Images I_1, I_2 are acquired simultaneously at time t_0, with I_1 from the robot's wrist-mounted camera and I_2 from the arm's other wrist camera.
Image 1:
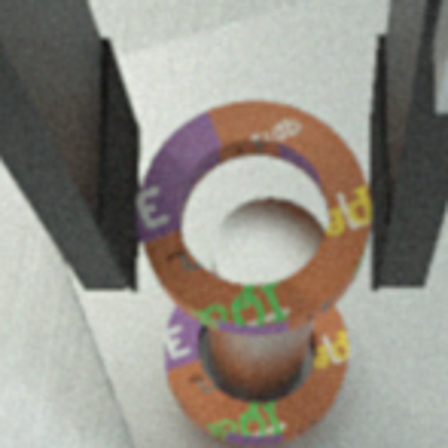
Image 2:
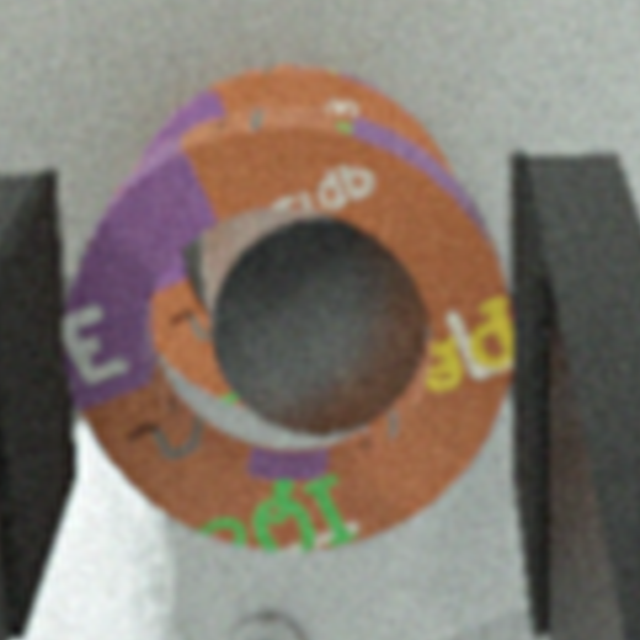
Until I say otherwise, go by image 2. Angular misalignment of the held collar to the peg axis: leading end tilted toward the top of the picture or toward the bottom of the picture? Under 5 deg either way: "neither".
up
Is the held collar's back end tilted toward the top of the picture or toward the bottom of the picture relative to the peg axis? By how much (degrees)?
down, 8 deg
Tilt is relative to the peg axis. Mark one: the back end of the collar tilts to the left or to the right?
left
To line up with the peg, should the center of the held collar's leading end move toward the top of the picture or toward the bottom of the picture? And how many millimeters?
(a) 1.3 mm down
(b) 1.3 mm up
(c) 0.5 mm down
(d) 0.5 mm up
a
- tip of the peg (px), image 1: (272, 250)
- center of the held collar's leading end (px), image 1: (256, 226)
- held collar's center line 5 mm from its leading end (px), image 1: (254, 212)
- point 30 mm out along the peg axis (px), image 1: (292, 123)
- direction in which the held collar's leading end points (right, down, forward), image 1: [0.01, 0.18, 0.98]
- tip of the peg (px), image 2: (322, 327)
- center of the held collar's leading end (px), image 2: (290, 318)
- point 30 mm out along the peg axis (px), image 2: (361, 439)
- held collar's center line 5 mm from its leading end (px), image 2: (287, 344)
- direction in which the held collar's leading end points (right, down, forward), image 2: [0.09, -0.39, 0.92]
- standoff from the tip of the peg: 3.6 mm
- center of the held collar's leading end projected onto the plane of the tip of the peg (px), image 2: (287, 307)
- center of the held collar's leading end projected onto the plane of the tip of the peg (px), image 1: (254, 239)
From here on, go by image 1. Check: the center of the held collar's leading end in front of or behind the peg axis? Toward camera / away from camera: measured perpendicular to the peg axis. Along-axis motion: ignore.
behind
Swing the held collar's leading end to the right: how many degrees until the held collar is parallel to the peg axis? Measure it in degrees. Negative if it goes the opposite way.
-5
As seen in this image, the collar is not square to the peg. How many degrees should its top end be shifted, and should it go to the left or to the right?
5 degrees, to the right
